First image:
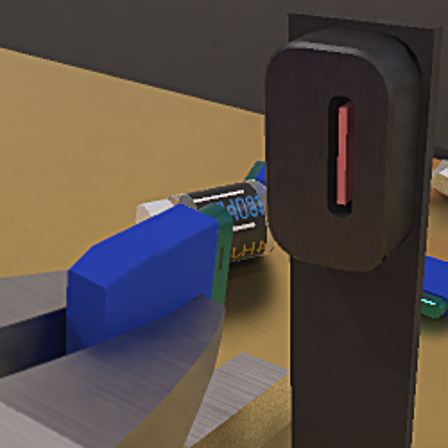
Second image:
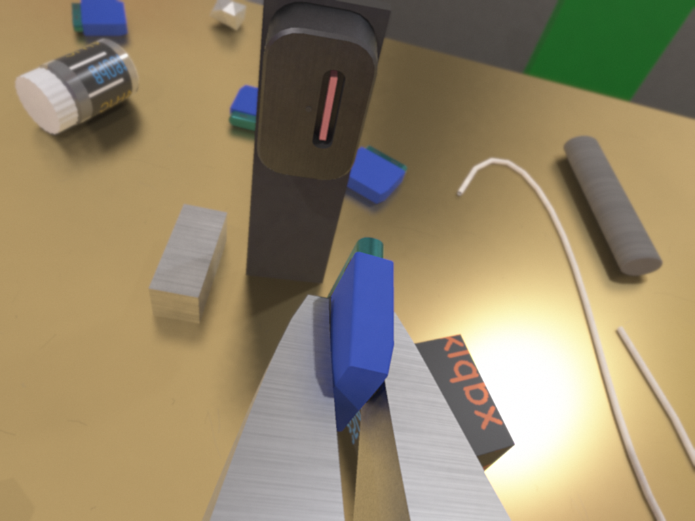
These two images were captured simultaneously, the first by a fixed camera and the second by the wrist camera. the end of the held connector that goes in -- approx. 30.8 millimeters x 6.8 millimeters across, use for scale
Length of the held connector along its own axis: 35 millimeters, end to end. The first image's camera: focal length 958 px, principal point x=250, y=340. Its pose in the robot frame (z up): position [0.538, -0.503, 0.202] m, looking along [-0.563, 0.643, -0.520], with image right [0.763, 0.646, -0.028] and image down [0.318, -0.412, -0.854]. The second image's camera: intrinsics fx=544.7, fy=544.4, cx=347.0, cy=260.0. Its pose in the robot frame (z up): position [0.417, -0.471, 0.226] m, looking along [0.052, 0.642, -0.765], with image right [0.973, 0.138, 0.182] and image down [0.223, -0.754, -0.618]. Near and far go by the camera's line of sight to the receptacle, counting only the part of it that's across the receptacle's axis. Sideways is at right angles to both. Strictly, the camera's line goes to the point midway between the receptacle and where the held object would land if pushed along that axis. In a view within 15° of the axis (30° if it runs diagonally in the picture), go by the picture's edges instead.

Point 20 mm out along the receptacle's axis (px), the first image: x=299, y=186
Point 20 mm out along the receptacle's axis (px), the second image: x=326, y=151
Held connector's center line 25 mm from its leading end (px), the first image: x=124, y=329
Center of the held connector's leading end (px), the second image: x=352, y=276
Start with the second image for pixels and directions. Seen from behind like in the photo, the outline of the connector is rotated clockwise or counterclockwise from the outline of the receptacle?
clockwise
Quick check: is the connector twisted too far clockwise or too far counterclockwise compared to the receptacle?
clockwise
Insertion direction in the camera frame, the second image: [0.00, -0.78, 0.63]
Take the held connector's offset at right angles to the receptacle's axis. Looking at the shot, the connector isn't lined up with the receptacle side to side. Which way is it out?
Right
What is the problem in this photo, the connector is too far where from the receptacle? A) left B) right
B
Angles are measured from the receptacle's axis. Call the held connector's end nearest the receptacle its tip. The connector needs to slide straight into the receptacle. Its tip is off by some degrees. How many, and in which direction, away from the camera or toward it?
2 degrees, away from the camera.
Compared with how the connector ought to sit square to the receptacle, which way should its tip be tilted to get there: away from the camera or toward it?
Toward it
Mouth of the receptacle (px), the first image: x=340, y=158
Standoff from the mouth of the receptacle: 67.2 mm
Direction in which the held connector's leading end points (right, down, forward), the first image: [0.58, -0.41, 0.70]
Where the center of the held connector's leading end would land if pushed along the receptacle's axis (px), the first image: x=369, y=163
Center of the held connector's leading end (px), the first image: x=213, y=277
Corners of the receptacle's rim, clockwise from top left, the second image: x=324, y=68, x=347, y=72, x=331, y=149, x=311, y=146
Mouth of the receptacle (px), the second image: x=327, y=111
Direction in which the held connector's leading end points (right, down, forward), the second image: [0.05, -0.75, 0.66]
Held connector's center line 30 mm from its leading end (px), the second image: x=346, y=381
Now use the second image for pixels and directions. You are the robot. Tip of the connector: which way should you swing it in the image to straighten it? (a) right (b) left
b
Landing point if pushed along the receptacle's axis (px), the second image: x=351, y=115
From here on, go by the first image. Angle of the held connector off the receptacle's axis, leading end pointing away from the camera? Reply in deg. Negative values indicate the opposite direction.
-1
